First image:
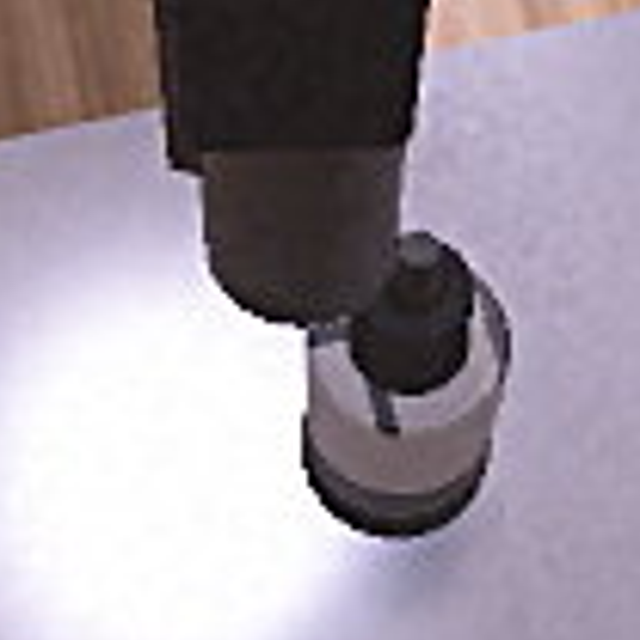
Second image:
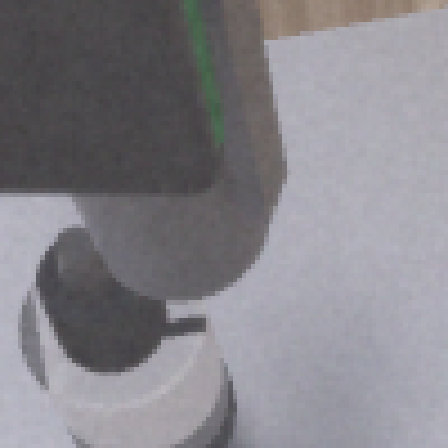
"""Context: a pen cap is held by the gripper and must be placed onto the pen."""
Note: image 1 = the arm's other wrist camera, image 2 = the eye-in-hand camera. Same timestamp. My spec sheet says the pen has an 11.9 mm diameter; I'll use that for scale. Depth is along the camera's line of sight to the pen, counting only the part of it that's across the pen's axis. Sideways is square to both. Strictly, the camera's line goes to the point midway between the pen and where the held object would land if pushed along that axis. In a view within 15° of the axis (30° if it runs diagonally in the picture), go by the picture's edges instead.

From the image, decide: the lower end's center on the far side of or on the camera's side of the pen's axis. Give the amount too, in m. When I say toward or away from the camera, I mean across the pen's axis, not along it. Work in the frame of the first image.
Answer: Camera's side, 0.002 m
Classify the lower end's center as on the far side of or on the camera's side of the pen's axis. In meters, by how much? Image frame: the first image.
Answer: Camera's side, 0.002 m
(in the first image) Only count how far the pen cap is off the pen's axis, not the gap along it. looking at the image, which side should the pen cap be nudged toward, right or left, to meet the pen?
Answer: right
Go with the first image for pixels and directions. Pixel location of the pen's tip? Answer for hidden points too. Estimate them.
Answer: [420, 247]
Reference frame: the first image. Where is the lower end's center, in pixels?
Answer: [300, 244]
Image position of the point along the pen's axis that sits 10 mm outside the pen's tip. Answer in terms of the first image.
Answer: [427, 194]
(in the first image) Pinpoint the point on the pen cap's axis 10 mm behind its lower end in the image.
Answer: [301, 184]
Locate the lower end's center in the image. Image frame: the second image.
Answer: [181, 219]
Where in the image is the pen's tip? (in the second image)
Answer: [74, 243]
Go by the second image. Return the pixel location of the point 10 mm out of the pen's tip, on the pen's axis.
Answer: [51, 195]
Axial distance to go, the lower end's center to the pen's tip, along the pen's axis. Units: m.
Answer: 0.003 m
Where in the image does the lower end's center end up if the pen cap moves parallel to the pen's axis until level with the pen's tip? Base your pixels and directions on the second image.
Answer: [186, 233]
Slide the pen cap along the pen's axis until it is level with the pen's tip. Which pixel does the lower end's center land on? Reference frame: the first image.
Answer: [300, 260]
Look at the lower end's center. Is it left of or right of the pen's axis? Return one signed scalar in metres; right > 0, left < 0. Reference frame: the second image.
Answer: 0.010
